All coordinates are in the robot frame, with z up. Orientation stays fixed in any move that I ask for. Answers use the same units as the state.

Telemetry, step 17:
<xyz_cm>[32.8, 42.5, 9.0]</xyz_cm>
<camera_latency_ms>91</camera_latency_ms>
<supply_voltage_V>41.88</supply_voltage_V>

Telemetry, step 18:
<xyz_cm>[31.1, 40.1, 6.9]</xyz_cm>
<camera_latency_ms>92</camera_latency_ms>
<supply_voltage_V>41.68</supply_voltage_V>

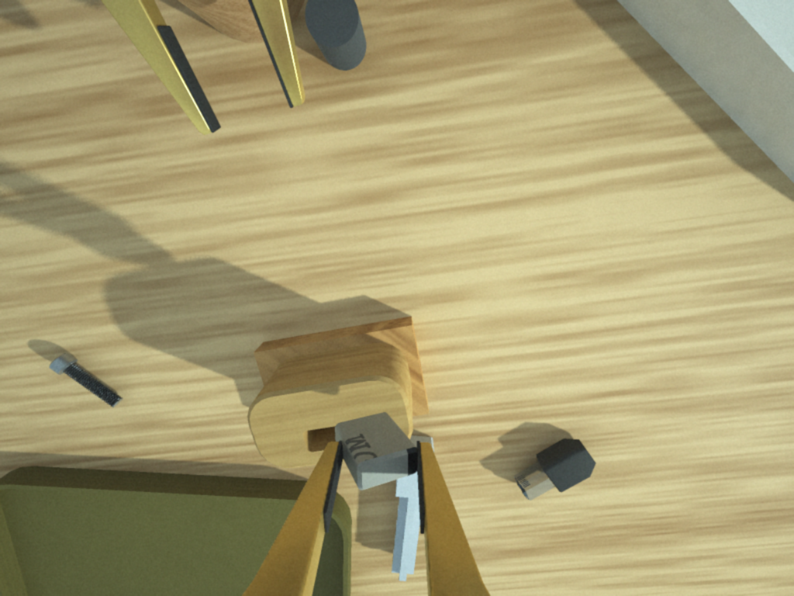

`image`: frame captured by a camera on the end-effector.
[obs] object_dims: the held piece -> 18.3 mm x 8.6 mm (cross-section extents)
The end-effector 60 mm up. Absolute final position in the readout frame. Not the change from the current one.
[31.1, 40.1, 12.9]

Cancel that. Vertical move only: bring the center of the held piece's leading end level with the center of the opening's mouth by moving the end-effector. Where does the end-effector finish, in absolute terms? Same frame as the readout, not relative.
[31.1, 40.1, 5.6]
